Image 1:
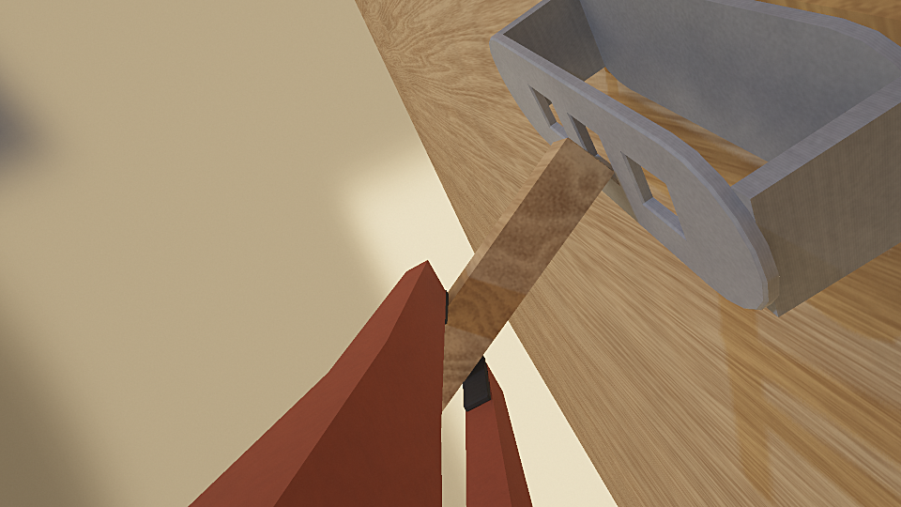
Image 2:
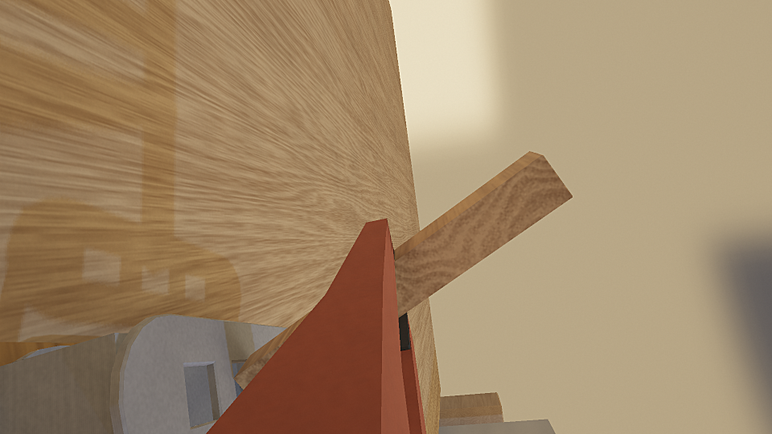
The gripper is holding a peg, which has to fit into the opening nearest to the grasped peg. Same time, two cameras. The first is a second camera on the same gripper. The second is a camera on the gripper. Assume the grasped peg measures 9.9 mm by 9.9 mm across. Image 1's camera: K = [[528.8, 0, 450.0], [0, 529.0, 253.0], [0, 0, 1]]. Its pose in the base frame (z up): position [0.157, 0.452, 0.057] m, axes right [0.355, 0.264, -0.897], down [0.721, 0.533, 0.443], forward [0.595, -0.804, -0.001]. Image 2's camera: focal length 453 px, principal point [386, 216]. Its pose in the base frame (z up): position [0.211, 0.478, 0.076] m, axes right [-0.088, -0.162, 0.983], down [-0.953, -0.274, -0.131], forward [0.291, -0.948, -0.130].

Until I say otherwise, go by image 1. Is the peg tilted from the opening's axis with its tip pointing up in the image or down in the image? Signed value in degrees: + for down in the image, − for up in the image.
-21
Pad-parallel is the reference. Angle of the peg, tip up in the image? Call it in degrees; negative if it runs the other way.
26
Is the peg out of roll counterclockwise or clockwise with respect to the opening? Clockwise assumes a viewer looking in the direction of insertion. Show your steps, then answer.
Across its tip, its midline runs from [560, 139] to [605, 172]
Matched to the opening, that would run from [566, 140] to [598, 170]
So it's rolled about 28° counterclockwise
Final answer: Counterclockwise
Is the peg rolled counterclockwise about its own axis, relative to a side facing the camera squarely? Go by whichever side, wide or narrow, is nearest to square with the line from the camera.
No
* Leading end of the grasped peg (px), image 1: [583, 155]
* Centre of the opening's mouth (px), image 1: [593, 148]
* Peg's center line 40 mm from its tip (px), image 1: [452, 339]
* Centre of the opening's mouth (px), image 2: [247, 385]
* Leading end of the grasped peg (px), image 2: [255, 382]
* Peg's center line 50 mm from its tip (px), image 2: [432, 256]
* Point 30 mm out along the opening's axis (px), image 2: [372, 350]
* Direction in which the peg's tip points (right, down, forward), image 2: [-0.78, 0.59, 0.19]
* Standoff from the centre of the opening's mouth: 2.1 mm
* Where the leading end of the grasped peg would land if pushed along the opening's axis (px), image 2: [247, 385]
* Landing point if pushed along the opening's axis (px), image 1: [593, 148]
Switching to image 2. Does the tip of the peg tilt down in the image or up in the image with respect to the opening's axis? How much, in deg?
Down, 17 degrees
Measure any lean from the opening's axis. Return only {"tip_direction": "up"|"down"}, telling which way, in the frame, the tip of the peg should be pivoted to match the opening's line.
{"tip_direction": "up"}
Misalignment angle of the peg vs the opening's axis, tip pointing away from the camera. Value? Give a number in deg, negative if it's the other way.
12
